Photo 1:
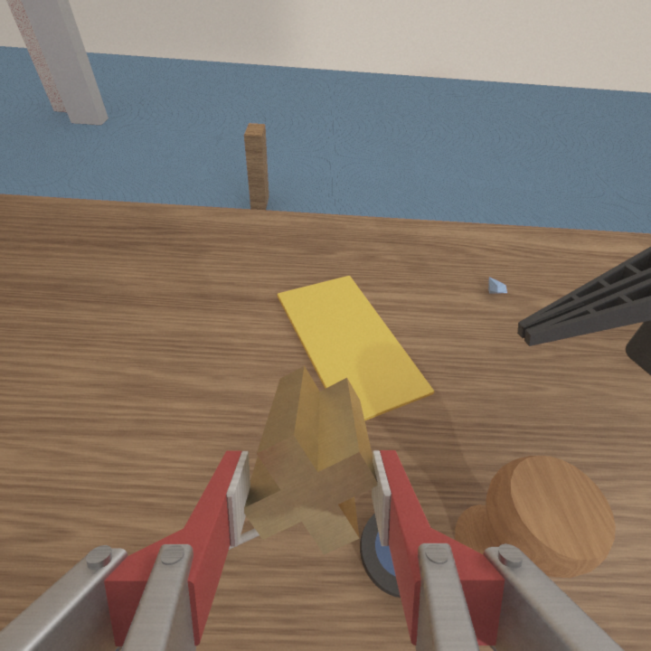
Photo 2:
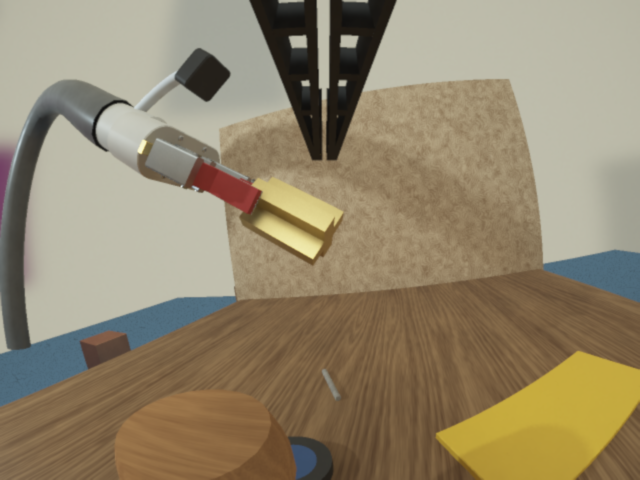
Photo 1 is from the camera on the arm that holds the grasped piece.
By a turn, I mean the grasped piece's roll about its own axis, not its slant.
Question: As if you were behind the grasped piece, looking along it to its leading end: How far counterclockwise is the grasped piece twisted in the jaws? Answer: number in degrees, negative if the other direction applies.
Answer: +29

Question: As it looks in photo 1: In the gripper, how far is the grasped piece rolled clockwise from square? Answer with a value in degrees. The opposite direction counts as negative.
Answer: -29

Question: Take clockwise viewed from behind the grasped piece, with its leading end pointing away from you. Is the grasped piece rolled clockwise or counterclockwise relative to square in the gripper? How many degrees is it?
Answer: Counterclockwise, 29°
